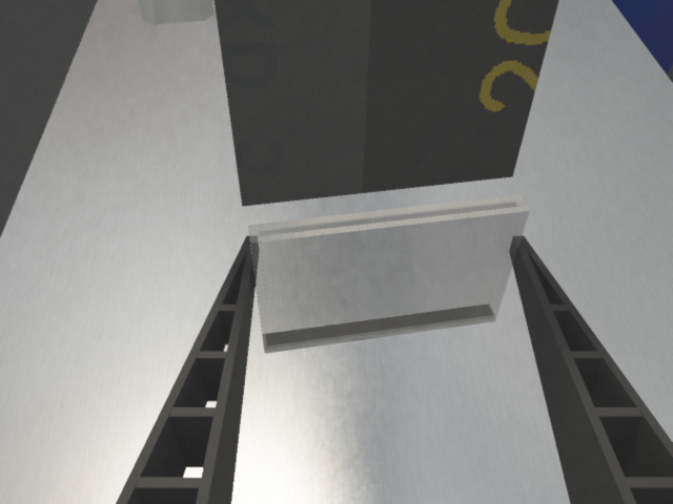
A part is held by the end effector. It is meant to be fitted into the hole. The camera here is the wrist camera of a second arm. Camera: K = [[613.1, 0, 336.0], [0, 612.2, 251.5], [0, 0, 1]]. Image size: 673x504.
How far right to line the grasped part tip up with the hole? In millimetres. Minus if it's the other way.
2.6

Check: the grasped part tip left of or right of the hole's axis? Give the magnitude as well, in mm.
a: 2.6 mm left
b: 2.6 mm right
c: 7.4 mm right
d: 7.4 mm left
a

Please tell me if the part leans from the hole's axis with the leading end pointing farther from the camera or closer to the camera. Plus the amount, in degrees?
0°

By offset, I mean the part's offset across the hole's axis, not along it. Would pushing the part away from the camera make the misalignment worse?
No
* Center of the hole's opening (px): (391, 217)
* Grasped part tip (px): (380, 190)
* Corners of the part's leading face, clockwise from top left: (249, 203), (504, 175), (506, 178), (249, 206)
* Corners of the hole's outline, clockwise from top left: (262, 229), (511, 201), (514, 206), (263, 234)
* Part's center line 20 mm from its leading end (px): (387, 100)
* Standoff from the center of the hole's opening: 8.1 mm
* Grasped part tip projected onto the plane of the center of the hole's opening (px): (378, 221)
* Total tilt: 0°
